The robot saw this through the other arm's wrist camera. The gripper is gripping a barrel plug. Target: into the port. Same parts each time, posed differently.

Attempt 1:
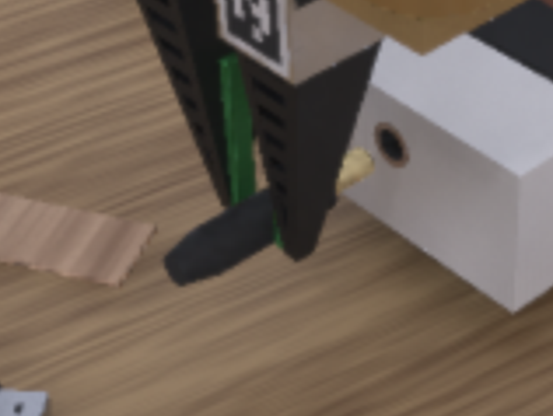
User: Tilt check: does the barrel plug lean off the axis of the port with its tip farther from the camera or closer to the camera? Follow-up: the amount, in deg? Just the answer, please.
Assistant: 0°
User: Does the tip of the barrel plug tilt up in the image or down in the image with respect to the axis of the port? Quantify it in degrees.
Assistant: 0°
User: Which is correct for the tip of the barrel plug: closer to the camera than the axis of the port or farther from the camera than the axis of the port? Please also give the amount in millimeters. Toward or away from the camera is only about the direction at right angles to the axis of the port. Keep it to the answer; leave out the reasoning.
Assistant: 0.0 mm
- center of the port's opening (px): (391, 145)

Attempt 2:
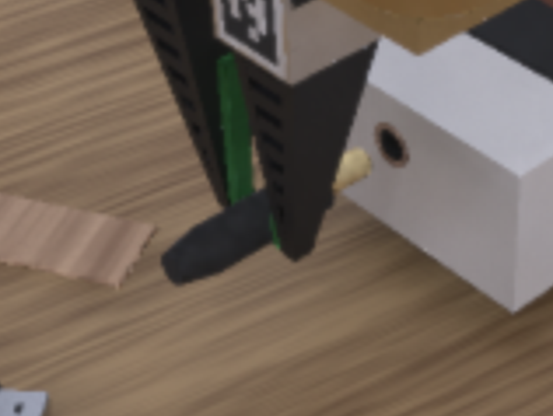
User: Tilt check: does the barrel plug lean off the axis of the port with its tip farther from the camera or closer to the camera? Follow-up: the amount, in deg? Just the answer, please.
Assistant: 0°
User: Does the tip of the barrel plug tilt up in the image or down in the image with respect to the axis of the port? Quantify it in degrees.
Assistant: 0°
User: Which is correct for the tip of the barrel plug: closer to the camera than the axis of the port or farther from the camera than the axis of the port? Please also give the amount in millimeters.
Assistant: 0.1 mm closer
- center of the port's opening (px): (391, 145)

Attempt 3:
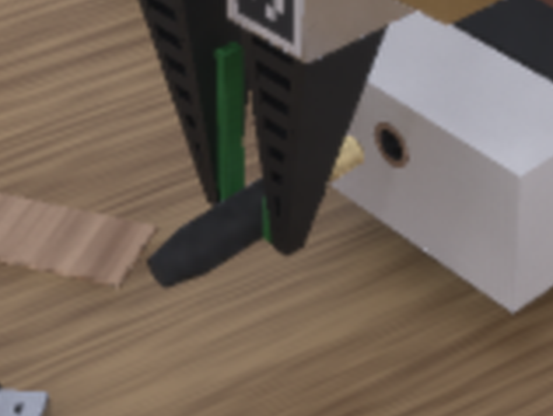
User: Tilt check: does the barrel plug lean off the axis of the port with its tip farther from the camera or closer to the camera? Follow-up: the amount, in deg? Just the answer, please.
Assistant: 7° closer
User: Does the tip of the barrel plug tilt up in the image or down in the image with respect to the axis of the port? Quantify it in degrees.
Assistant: 2° up
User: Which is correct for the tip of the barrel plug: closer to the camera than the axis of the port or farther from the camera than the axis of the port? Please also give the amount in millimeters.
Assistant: 2.8 mm closer
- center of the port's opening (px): (391, 145)

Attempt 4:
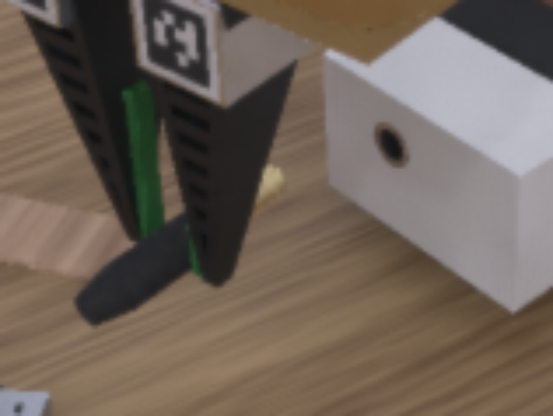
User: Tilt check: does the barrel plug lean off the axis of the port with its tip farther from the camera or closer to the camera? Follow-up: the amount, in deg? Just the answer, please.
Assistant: 2° closer
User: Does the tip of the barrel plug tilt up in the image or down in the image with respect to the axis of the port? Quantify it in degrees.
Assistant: 5° up
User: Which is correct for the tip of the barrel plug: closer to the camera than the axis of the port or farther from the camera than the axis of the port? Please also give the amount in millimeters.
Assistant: 5.1 mm farther
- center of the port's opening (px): (391, 145)

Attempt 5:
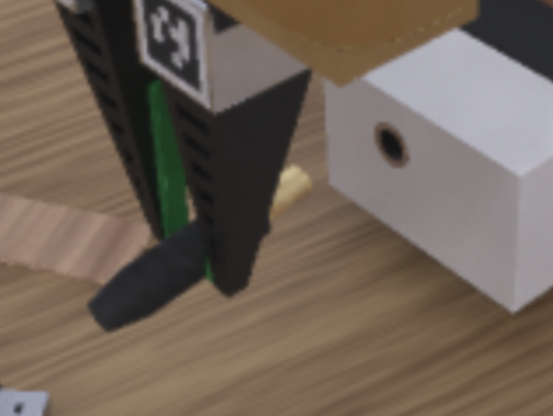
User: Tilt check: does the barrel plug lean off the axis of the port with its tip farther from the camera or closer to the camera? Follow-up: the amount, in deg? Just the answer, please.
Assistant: 4° closer
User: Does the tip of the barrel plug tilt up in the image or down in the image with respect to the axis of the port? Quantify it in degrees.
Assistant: 4° up
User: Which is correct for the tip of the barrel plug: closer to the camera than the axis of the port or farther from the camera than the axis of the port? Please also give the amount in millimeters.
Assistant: 6.4 mm closer
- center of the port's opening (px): (391, 145)

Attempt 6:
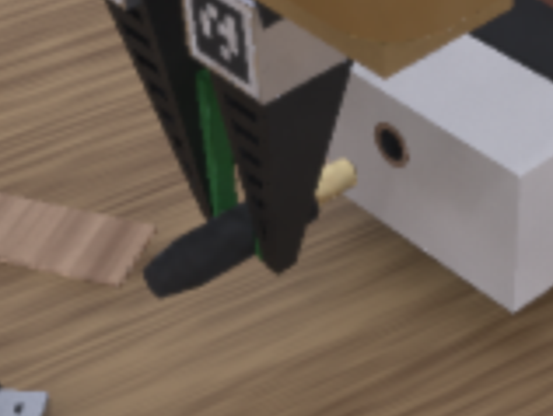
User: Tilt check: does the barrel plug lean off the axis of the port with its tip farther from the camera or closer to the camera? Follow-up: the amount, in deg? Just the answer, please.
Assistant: 0°
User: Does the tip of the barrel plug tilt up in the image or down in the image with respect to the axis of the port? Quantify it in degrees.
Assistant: 0°
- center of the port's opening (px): (391, 145)

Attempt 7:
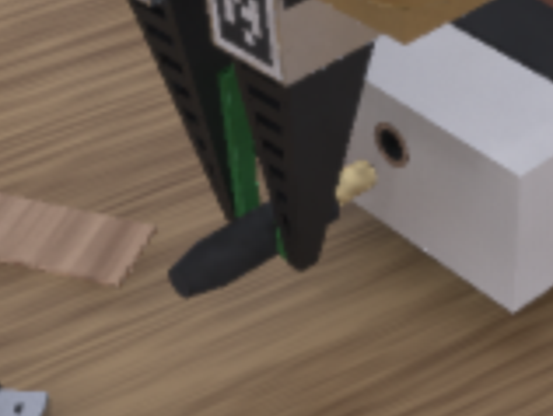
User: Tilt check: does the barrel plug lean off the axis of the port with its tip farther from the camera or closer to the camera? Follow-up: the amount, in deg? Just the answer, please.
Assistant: 0°
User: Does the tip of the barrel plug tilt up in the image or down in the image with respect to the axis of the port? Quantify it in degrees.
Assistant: 0°
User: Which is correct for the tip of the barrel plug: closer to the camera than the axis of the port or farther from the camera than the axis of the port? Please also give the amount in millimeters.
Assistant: 2.3 mm farther
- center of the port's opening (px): (391, 145)
